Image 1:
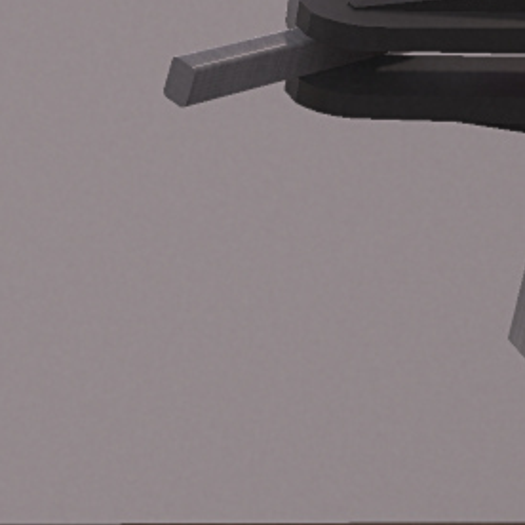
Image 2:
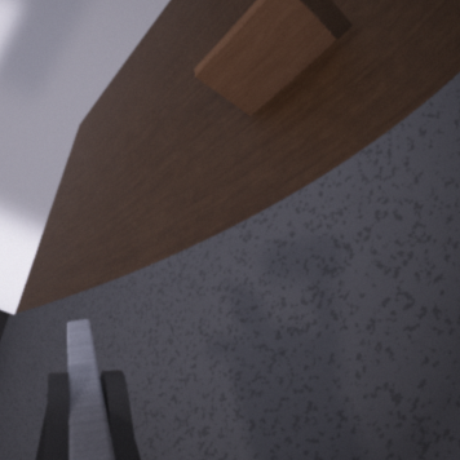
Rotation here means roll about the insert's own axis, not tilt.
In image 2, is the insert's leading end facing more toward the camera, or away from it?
away
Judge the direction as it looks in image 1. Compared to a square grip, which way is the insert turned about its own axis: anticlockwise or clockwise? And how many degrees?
9° clockwise
